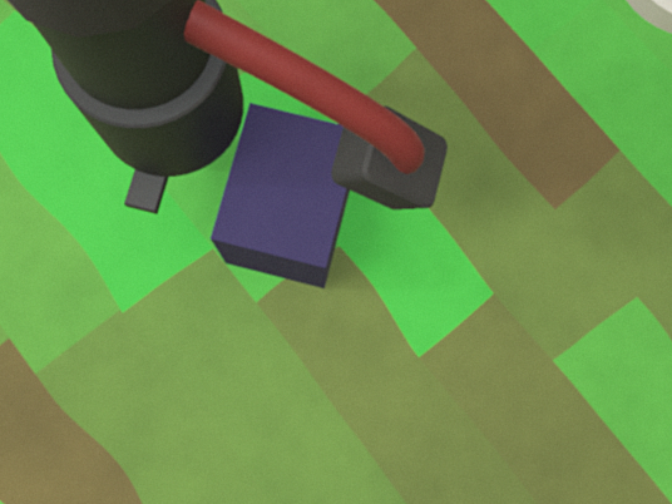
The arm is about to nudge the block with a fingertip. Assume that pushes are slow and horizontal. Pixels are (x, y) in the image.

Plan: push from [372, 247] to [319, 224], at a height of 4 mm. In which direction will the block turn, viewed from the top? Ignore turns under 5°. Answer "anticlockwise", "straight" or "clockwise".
straight
